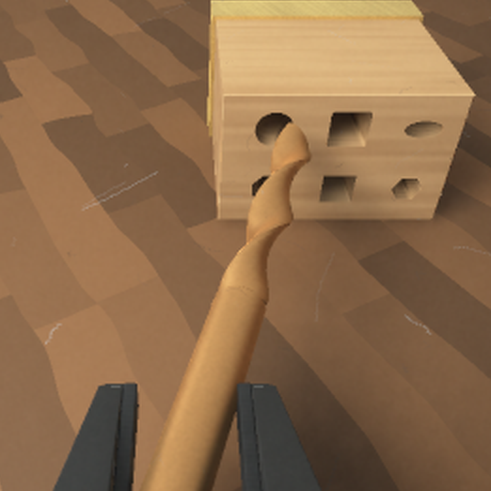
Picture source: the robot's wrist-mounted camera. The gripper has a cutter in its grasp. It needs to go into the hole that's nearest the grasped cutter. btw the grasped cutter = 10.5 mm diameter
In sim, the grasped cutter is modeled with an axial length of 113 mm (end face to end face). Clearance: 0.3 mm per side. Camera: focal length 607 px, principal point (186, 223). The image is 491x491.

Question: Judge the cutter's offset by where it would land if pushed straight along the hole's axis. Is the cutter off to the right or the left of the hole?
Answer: It's off to the right.
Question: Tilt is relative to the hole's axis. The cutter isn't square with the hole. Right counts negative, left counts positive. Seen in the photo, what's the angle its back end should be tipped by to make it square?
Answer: -18°
